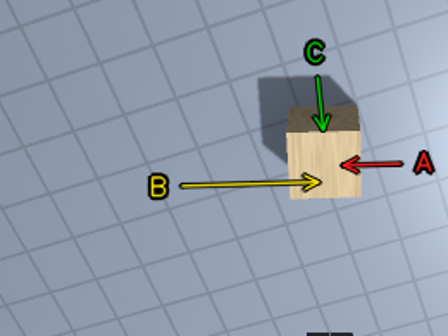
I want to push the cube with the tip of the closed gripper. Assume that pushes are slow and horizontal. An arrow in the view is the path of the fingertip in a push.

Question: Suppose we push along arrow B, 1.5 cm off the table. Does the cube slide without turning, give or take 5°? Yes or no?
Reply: No
